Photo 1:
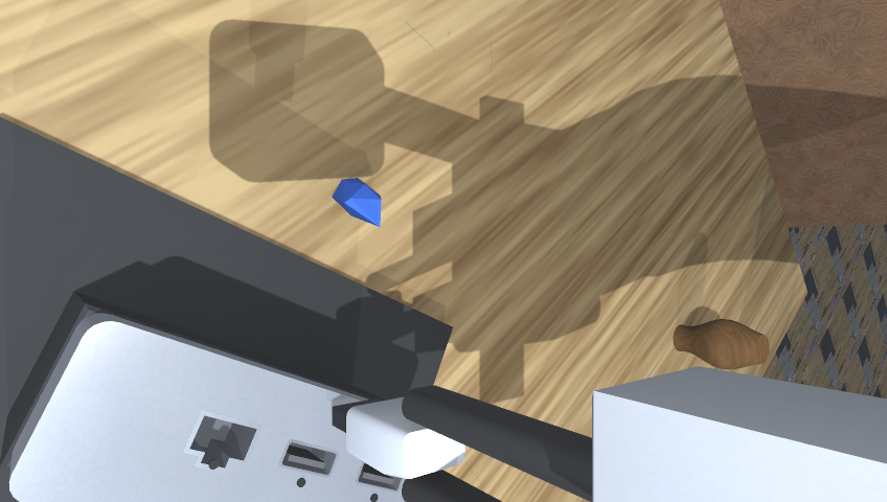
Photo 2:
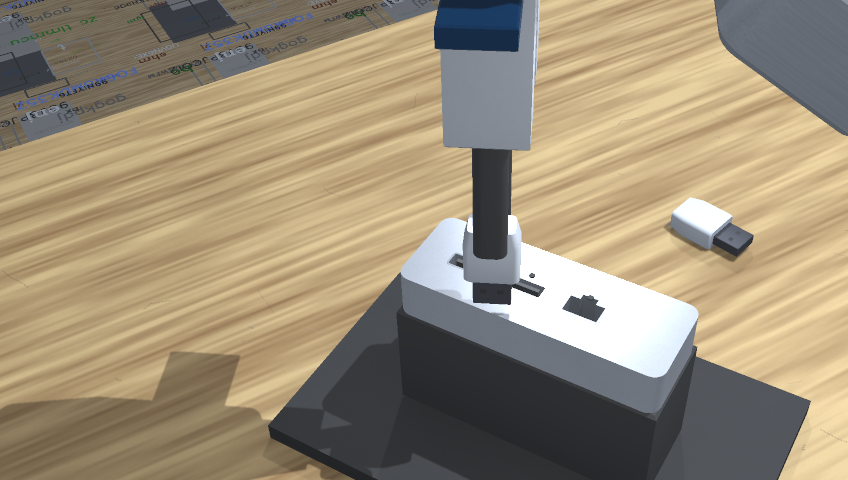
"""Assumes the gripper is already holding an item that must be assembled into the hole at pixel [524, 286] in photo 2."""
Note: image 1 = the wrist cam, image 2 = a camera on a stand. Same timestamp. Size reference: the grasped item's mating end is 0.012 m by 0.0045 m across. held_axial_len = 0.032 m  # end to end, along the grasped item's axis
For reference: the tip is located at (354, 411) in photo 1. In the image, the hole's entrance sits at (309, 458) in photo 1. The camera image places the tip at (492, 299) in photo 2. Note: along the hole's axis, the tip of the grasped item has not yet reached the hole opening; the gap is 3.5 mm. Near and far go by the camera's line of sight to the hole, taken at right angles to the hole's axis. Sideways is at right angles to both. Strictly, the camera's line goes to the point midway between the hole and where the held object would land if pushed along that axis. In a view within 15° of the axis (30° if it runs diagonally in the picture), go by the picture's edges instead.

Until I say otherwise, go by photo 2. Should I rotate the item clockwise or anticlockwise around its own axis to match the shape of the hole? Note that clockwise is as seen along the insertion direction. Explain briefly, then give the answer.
Across its tip, its midline runs from (473, 298) to (511, 300)
Matched to the hole, that would run from (475, 292) to (509, 305)
So it's rolled about 24° anticlockwise
=> clockwise
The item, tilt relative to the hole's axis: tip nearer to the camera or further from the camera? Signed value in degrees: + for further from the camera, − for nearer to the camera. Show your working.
Tip at (492, 299)
10 mm back along its center line: (492, 277)
If it were straight, that would be at (492, 276)
The difference has a component of 0.2 px nearer to the camera
At about 2.27 px/mm, that's 0.2 / 2.27 = 0.1 mm
Its tail end leans asin(0.1 / 10) = 1° that way, so its tip points further from the camera
=> 1
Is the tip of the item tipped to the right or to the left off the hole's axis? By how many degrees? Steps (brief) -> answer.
Tip at (492, 299)
10 mm back along its center line: (492, 277)
If it were straight, that would be at (492, 276)
The difference has a component of 0.2 px to the left
At about 3.23 px/mm, that's 0.2 / 3.23 = 0.1 mm
Its tail end leans asin(0.1 / 10) = 1° that way, so its tip points to the right
=> right, 1°
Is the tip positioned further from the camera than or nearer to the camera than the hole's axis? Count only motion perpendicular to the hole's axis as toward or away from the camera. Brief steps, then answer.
Photo 2: tip at (492, 299), hole at (524, 286)
Photo 1: tip at (354, 411), hole at (309, 458)
Let g be the gap along the axis, d the offset away from photo 2's camera, and s the offset to the right in photo 2
s ≈ -10.2 mm
In photo 2 it looks -4.5 mm out along the axis: 0.7 g + 0.71 d + 0.01 s = -4.5
In photo 1 it looks -14.1 mm across the axis (down is positive): 0.69 d + 0.72 s = -14.1
Solving: g = 3.6 mm, d = -9.8 mm
=> nearer
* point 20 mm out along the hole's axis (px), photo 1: (349, 488)
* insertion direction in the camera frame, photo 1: [-0.60, 0.00, 0.80]
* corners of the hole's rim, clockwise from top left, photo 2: (511, 274), (545, 287), (538, 297), (503, 284)
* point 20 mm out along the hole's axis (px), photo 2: (526, 240)
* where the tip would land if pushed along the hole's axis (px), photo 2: (492, 306)
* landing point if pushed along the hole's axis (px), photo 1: (348, 408)
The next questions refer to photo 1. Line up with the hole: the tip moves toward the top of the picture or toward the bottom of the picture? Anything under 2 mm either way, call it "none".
down
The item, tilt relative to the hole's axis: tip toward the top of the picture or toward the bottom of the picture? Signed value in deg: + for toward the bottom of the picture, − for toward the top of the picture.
1
